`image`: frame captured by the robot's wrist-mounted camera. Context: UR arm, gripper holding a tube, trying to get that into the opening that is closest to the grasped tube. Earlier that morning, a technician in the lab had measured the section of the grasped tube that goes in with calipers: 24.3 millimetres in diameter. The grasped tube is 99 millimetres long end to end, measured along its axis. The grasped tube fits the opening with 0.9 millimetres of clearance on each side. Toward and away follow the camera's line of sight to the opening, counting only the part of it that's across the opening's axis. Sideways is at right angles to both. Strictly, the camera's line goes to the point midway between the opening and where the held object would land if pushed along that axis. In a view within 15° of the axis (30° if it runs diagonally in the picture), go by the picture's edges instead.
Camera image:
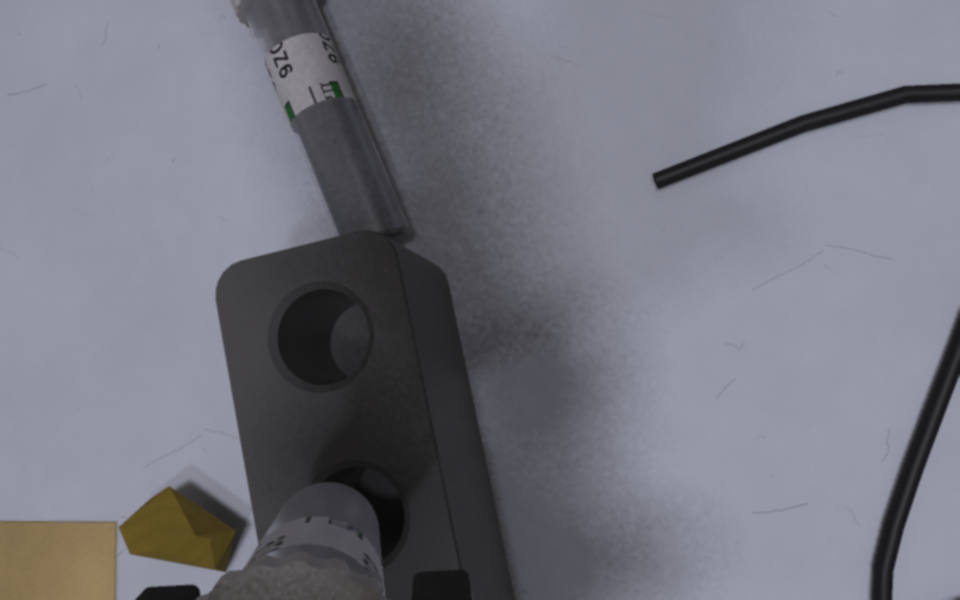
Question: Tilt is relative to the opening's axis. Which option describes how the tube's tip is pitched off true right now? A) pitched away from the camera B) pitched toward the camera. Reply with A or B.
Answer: A

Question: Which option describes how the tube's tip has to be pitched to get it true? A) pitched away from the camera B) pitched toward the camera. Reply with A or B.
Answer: B

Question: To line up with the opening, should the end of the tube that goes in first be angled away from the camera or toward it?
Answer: toward

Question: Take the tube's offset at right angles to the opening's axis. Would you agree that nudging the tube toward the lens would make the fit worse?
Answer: Yes

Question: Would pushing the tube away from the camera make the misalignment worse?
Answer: No

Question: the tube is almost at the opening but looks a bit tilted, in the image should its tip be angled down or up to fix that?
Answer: its tip should be angled down.

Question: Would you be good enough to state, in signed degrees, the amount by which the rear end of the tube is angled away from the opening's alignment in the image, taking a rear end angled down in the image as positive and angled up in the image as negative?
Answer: +8°

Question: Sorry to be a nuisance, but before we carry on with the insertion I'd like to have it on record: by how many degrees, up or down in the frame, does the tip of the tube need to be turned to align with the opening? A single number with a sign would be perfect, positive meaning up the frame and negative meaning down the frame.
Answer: -8°
